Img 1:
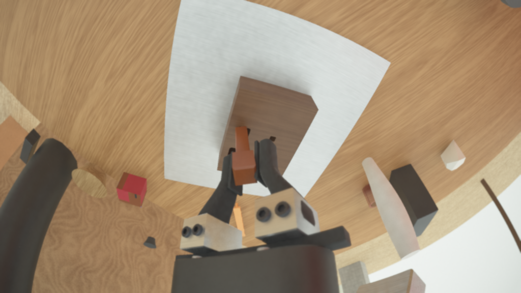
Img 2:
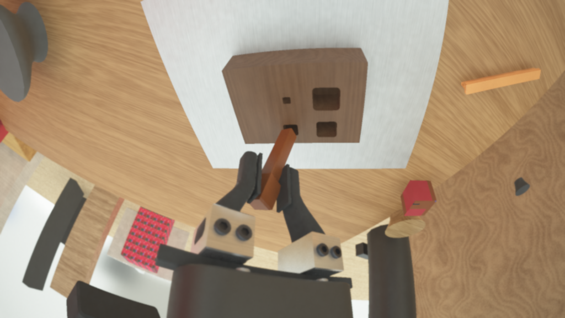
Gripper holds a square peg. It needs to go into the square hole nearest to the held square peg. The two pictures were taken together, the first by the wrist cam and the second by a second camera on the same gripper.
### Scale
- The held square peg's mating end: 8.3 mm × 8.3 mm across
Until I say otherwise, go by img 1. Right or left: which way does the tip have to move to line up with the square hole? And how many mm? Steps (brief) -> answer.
Tip at [241, 131], square hole at [243, 132]
Gap along the axis ≈ 1.7 mm
Pushed straight in, it lands at [241, 130]
Its miss has a component of 1.8 px left
Scale that way ≈ 1.37 px/mm
Offset = 1.8 / 1.37 = 1.3 mm
Final answer: 1.3 mm right

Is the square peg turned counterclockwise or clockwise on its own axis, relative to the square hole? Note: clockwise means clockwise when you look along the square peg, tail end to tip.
counterclockwise

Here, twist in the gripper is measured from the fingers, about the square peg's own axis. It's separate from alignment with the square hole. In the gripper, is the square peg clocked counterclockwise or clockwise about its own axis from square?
clockwise

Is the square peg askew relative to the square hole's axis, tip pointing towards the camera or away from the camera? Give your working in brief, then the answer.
If it were straight, the square peg would be seen about 36° from end-on
It's seen about 25° from end-on
Its tail end leans 36 - 25 = 11° towards the camera, so its tip points away from the camera
Final answer: away

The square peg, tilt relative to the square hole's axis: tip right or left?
left
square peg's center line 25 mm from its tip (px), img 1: [242, 148]
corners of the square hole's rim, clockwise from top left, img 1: [238, 126], [251, 128], [247, 138], [235, 136]
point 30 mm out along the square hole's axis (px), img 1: [242, 161]
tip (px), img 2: [288, 133]
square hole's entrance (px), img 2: [290, 130]
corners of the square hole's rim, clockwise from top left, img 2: [282, 124], [297, 124], [298, 135], [284, 135]
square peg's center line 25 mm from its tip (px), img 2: [275, 162]
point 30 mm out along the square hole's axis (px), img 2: [286, 166]
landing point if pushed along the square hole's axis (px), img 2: [289, 132]

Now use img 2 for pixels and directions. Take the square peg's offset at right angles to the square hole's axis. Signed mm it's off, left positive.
1.0 mm

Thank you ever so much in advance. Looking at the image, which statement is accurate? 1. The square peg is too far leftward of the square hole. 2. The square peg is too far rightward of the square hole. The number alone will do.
1

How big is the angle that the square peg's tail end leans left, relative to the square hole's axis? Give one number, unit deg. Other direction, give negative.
12

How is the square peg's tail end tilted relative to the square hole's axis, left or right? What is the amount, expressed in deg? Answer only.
12 degrees left
